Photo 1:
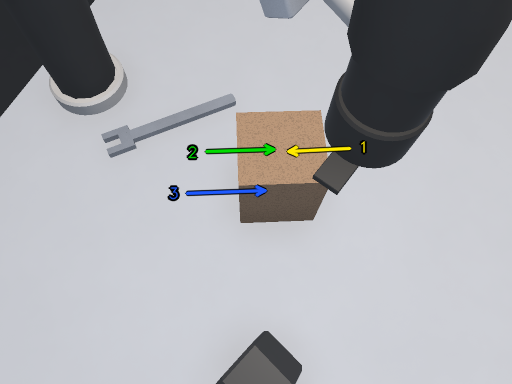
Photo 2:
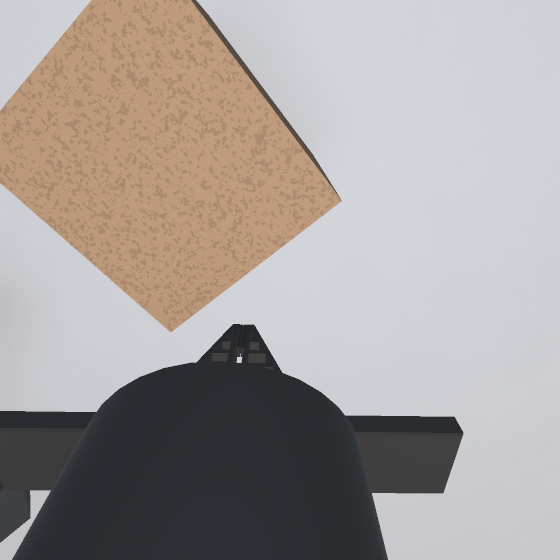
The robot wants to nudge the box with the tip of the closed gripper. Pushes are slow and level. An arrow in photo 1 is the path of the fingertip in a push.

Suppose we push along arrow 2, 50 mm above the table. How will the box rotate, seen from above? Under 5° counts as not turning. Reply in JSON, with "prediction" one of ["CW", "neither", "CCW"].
{"prediction": "CW"}

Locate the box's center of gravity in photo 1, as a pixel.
(277, 170)
